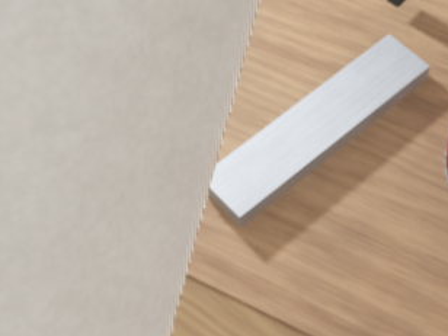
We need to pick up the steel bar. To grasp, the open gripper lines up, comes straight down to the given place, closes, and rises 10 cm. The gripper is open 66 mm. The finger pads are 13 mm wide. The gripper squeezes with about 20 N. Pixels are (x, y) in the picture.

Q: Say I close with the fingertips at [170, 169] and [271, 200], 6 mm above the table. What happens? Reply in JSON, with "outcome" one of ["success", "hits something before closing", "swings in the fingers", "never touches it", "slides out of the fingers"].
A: {"outcome": "hits something before closing"}
